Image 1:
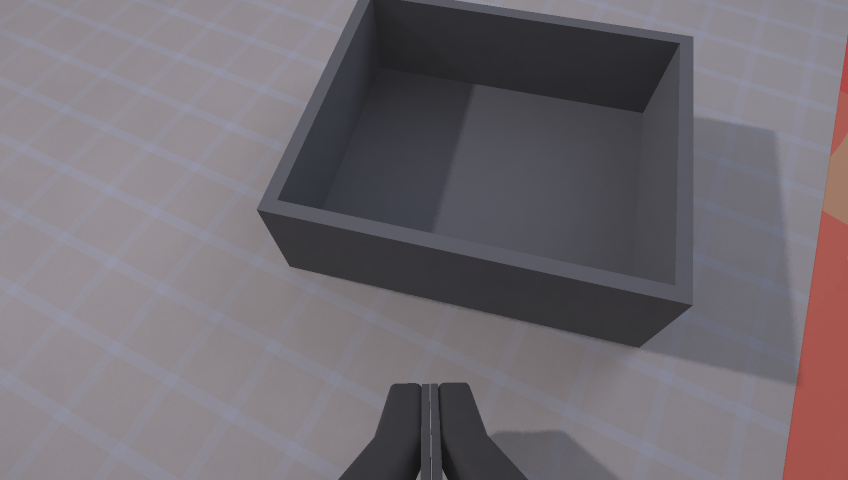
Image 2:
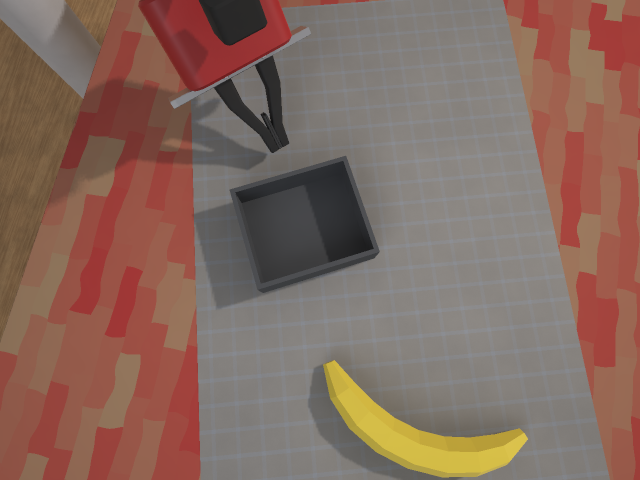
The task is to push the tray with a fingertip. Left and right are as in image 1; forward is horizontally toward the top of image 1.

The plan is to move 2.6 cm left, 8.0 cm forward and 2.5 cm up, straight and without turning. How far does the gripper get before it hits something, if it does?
About 3.4 cm

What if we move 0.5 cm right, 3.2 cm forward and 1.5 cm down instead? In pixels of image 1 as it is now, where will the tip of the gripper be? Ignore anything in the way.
(447, 297)
